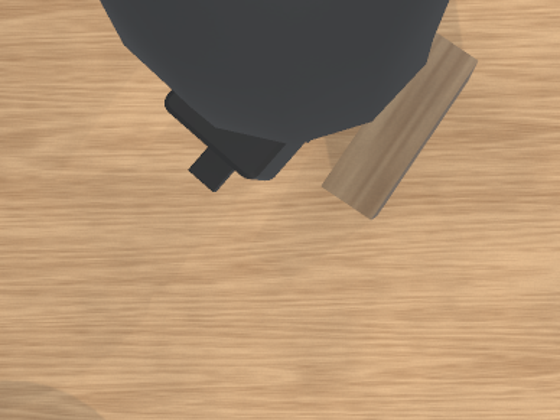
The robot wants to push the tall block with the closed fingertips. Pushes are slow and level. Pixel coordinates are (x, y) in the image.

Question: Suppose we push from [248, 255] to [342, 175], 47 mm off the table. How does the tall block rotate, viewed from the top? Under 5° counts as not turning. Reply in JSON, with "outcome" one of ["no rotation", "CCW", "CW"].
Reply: {"outcome": "no rotation"}
